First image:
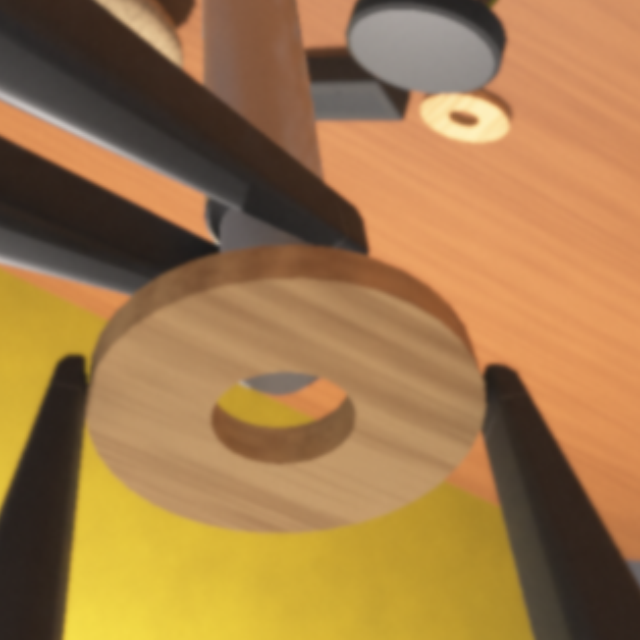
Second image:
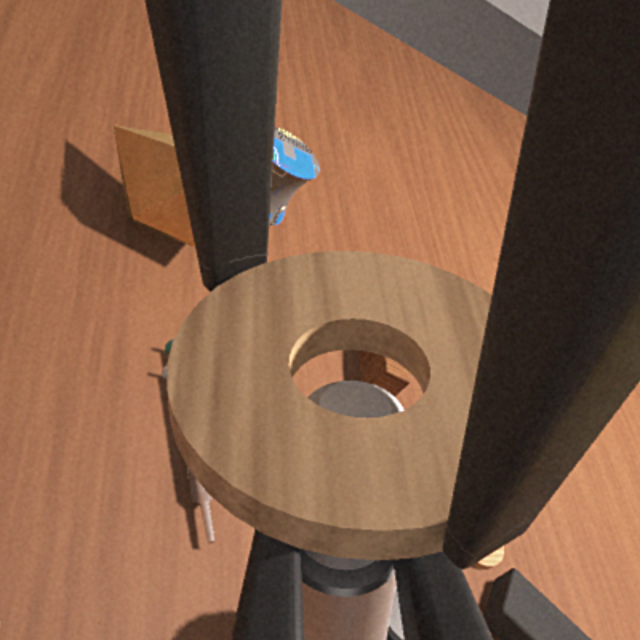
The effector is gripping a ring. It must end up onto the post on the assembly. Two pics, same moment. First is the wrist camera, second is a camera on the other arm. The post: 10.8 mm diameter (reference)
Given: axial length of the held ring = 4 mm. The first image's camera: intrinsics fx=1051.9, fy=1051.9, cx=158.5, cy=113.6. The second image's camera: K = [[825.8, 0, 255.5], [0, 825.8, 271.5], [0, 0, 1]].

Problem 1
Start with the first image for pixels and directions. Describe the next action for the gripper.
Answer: It's lined up and straight, so guide it straight on.
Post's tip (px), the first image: [279, 371]
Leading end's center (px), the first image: [280, 382]
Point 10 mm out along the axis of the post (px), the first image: [286, 459]
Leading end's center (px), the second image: [356, 396]
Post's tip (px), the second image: [355, 406]
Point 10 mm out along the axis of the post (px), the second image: [362, 332]
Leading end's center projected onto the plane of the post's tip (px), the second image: [355, 406]
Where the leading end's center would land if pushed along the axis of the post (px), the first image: [279, 371]
